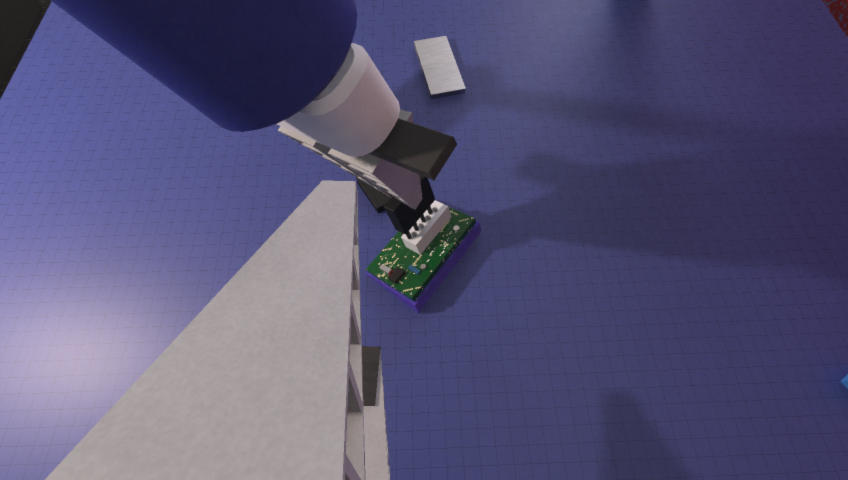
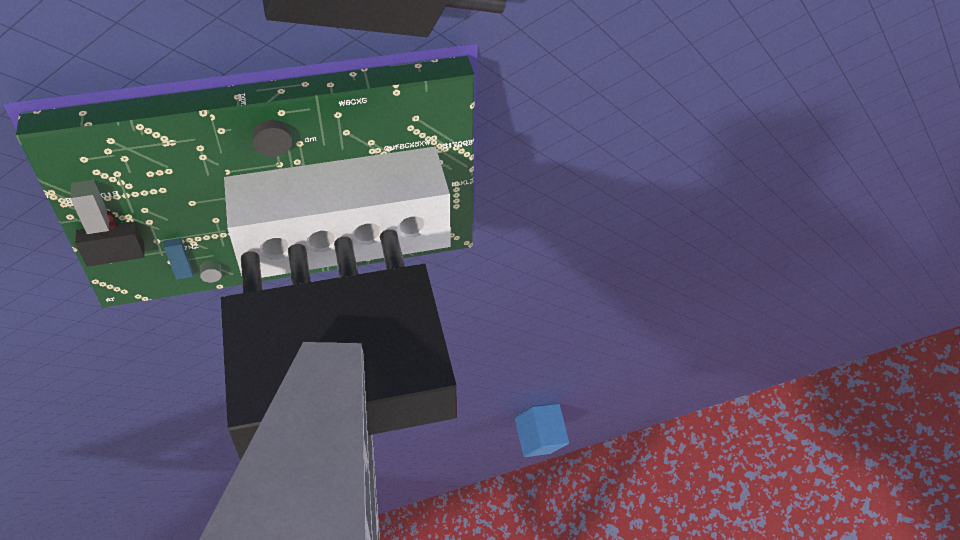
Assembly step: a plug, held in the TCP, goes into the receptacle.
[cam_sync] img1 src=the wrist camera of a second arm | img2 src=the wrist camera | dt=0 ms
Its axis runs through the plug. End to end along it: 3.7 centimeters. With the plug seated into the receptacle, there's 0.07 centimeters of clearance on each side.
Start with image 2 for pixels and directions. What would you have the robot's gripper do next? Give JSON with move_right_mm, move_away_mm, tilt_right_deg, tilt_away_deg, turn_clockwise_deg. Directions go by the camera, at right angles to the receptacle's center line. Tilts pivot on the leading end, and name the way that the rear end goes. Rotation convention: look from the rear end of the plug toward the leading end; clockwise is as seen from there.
{"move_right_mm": 4.5, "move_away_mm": 0.2, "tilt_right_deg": 0, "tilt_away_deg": 1, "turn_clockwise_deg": 0}
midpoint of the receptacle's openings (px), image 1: (424, 221)
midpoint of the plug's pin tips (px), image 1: (420, 224)
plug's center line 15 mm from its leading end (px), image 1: (414, 211)
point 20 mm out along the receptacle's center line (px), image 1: (417, 203)
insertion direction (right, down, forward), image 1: [0.24, 0.55, 0.80]
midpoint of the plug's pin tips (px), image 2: (320, 246)
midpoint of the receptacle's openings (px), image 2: (344, 237)
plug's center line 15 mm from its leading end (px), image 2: (330, 312)
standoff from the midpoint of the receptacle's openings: 1.2 mm
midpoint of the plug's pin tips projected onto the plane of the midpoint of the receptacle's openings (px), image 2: (319, 241)
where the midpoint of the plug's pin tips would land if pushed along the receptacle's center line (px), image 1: (420, 225)

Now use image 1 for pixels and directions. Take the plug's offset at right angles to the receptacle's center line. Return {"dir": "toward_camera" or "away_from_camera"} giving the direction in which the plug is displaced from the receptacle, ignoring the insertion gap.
{"dir": "toward_camera"}

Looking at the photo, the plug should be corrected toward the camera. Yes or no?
No
